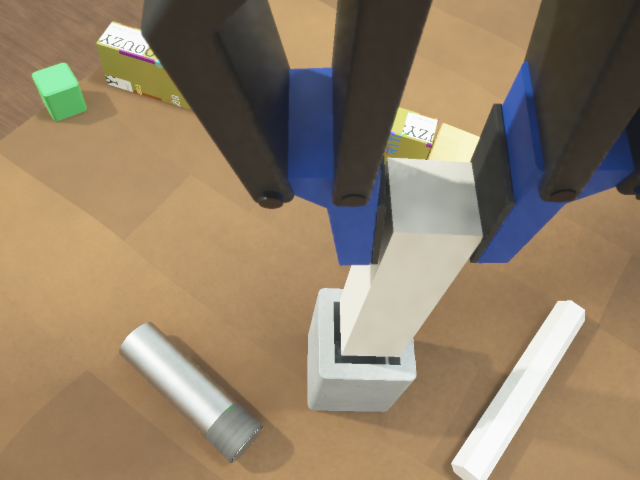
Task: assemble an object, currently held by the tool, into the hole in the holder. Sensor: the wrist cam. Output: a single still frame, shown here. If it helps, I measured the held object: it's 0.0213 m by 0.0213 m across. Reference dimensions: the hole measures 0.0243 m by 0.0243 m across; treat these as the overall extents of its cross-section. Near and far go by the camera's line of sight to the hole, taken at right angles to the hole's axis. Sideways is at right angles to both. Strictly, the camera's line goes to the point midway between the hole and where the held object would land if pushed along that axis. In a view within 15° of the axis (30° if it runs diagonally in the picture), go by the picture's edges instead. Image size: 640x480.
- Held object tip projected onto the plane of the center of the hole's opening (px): (367, 331)

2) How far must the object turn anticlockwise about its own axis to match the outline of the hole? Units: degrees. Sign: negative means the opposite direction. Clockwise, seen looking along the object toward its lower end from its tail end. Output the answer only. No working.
0
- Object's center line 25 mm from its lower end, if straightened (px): (382, 300)

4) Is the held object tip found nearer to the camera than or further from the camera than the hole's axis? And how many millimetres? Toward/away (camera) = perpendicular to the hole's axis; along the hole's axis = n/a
Further, 0.8 mm
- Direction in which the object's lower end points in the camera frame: [-0.10, 0.49, 0.87]
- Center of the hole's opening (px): (366, 332)
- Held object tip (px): (369, 328)
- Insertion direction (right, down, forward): [-0.10, 0.49, 0.87]
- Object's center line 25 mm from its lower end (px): (382, 300)
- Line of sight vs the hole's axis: 23 deg

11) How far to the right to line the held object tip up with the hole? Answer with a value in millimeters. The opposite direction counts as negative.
-0.3
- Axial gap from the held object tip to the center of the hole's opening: 2.8 mm
